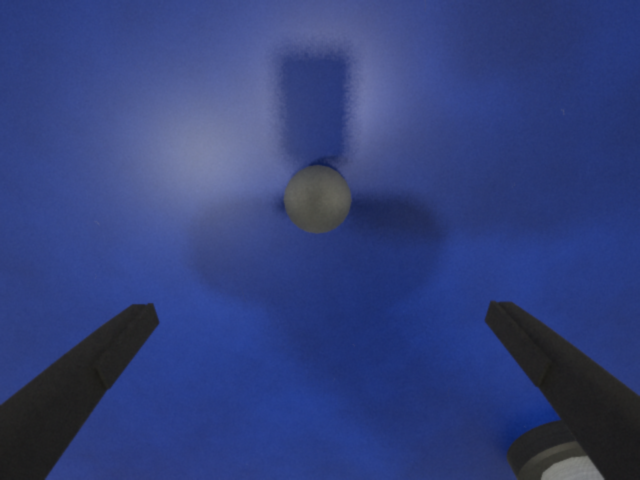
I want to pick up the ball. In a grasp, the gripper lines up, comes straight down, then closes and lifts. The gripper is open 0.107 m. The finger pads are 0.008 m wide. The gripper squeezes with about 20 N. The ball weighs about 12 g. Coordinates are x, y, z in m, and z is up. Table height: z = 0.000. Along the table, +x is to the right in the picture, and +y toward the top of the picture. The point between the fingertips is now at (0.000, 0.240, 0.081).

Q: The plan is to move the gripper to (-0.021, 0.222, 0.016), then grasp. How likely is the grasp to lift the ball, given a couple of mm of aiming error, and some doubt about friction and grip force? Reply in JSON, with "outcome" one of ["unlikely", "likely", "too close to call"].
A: {"outcome": "unlikely"}

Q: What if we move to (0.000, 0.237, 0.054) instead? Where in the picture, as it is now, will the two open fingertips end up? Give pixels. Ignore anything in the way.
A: (192, 274) and (449, 272)
